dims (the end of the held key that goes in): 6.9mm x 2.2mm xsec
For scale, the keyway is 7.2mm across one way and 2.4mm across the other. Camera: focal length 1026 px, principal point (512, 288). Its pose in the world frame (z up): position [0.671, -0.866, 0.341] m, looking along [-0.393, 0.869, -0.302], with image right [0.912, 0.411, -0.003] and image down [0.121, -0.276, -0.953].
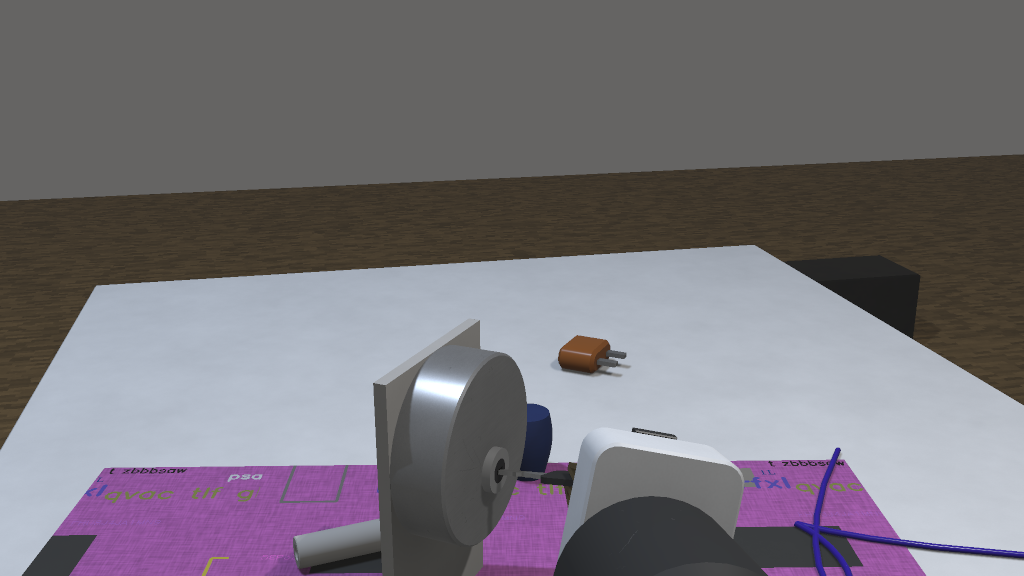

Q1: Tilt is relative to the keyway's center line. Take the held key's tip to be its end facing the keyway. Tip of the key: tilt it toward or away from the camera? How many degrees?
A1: Toward, 4°

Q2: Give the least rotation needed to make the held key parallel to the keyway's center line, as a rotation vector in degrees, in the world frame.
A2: [0, 7, 0]

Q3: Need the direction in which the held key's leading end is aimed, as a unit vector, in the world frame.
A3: [-0.99, 0.01, -0.13]

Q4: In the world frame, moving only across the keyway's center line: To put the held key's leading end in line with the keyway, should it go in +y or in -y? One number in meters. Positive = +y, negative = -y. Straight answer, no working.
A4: 0.0013

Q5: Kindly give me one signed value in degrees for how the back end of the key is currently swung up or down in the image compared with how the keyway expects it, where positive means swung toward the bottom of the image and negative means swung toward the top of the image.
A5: -6°

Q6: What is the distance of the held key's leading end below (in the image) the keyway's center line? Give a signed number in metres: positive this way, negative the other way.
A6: 0.0007

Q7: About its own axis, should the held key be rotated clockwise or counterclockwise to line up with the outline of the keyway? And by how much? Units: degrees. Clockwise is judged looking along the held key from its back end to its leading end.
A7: Hard to tell from this view: somewhere between 11° clockwise and 24° counterclockwise. I'd look again from closer, or from another side.
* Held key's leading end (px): (499, 472)
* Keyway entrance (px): (499, 470)
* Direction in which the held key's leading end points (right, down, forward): [-0.90, 0.00, 0.43]

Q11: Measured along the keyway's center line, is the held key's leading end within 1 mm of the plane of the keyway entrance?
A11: Yes
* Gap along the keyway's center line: 0.0003 m
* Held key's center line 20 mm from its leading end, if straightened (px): (535, 479)
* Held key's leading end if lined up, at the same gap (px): (500, 470)
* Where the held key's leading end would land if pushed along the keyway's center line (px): (498, 472)
